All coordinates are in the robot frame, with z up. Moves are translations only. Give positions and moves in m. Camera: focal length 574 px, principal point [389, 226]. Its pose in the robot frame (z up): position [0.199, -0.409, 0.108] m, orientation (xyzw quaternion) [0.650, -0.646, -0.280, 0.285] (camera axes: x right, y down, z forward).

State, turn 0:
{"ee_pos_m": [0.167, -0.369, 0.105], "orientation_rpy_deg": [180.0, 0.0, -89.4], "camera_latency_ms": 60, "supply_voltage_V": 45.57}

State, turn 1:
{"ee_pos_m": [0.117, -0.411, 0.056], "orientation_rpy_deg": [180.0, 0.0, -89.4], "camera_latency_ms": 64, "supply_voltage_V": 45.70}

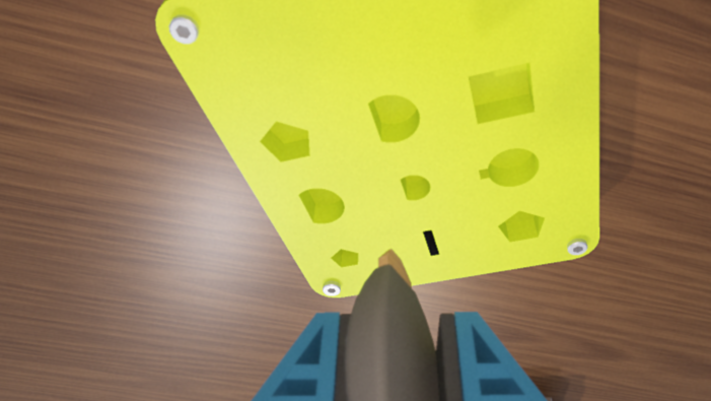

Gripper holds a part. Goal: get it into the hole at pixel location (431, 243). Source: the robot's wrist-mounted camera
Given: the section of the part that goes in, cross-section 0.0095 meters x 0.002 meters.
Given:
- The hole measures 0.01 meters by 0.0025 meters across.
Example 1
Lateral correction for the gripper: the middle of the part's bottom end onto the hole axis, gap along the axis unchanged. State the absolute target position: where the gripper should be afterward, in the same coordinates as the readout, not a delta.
[0.090, -0.421, 0.056]

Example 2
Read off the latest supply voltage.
45.70 V

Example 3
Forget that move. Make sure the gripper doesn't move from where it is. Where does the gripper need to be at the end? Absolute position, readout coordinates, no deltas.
[0.117, -0.411, 0.056]

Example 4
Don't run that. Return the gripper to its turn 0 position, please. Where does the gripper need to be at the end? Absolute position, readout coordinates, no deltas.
[0.167, -0.369, 0.105]
